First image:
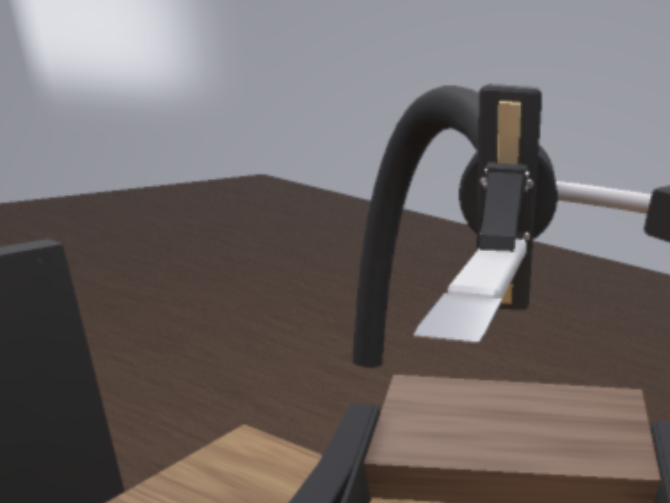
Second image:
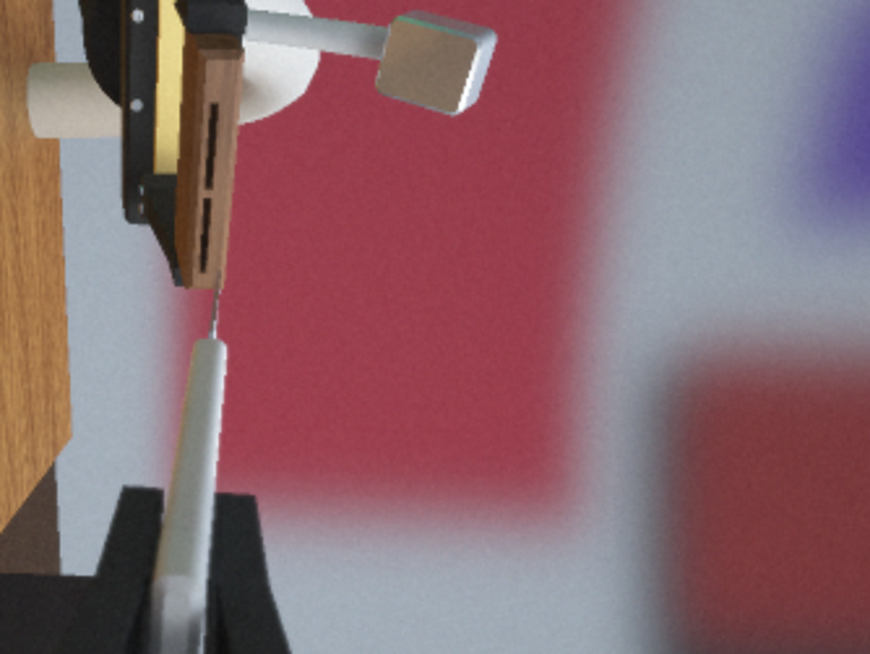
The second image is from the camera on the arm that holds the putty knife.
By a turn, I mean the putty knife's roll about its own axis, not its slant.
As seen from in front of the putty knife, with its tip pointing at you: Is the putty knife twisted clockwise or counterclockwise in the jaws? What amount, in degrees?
Counterclockwise, 0.1 degrees
